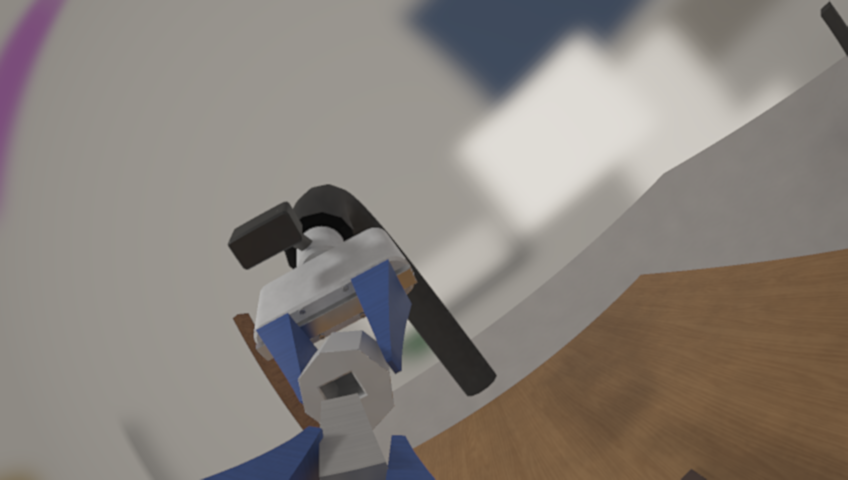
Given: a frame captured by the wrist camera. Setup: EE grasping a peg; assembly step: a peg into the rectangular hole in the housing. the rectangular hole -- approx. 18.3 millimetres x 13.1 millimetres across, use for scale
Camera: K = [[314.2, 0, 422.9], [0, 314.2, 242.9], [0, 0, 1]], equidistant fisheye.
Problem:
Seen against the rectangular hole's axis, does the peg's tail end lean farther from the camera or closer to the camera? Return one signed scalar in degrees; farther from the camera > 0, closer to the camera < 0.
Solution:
-10
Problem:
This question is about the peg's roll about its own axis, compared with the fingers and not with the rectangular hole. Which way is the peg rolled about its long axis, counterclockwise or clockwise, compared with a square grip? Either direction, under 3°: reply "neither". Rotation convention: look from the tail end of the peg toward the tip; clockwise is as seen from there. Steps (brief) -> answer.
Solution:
Across its tip, its midline runs from [324, 412] to [361, 404]
Square in the fingers, that would run from [323, 408] to [361, 409]
So it's rolled about 15° counterclockwise
Final answer: Counterclockwise
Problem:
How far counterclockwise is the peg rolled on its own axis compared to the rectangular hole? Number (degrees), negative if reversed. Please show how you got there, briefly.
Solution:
Across its tip, its midline runs from [324, 412] to [361, 404]
Matched to the rectangular hole, that would run from [326, 417] to [358, 399]
So it's rolled about 17° clockwise
Final answer: -17
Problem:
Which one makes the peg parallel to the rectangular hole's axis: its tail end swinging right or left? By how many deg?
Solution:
Left, 6°
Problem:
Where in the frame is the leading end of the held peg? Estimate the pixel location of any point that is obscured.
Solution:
[342, 408]
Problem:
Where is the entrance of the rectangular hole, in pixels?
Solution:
[342, 391]
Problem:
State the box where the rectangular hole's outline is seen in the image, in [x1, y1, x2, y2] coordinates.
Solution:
[318, 372, 365, 409]
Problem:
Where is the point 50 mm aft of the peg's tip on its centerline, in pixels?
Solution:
[353, 461]
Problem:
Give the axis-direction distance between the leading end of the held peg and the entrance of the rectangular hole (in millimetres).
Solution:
17.6 mm
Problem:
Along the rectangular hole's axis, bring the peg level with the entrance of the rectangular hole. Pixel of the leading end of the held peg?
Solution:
[346, 392]
